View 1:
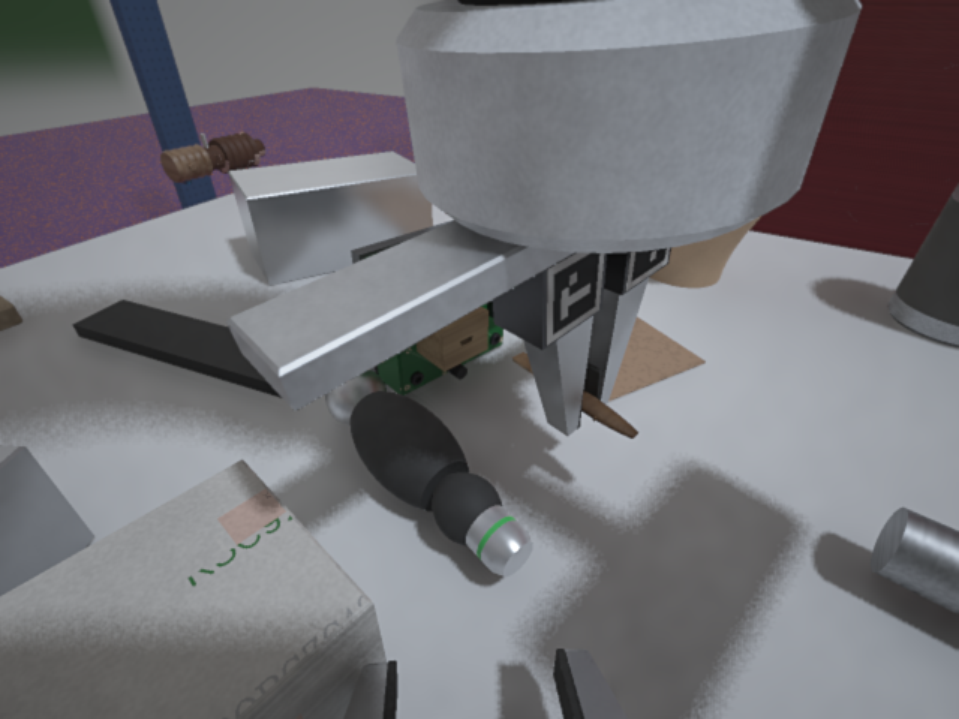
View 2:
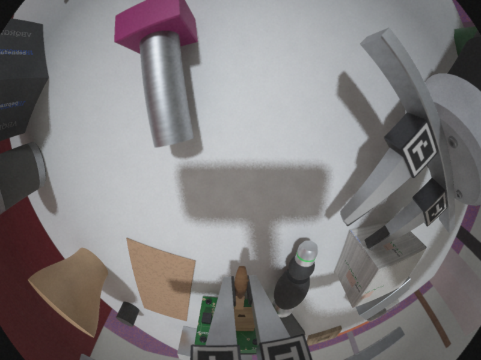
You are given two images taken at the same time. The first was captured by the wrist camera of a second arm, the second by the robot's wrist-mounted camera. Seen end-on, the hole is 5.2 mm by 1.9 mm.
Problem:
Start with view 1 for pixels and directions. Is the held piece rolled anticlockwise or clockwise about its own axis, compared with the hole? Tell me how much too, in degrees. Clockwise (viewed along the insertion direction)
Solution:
Unclear from this view: somewhere between 22° clockwise and 15° anticlockwise. I'd look again from closer, or from another side.
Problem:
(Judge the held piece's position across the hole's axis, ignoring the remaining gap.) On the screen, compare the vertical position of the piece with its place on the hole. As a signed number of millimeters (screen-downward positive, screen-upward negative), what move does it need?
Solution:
+4 mm
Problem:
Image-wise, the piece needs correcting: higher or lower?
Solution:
Lower
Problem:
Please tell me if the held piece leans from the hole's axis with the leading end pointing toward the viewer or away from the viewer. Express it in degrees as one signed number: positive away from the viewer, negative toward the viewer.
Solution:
-1
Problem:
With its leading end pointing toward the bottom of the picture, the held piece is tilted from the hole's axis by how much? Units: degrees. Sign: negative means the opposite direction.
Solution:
-2
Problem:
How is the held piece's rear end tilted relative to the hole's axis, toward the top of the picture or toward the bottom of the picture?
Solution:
down
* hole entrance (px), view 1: [466, 341]
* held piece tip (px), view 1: [517, 356]
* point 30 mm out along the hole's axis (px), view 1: [543, 390]
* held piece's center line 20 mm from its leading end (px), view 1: [575, 395]
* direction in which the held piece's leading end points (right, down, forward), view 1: [-0.67, -0.48, 0.57]
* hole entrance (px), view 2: [241, 315]
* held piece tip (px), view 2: [239, 308]
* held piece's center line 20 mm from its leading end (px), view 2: [240, 289]
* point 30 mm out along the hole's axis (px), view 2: [243, 293]
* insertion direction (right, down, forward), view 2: [-0.03, 0.93, 0.37]
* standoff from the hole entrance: 18 mm
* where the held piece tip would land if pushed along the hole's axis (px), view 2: [238, 320]
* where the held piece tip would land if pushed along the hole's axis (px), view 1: [471, 328]
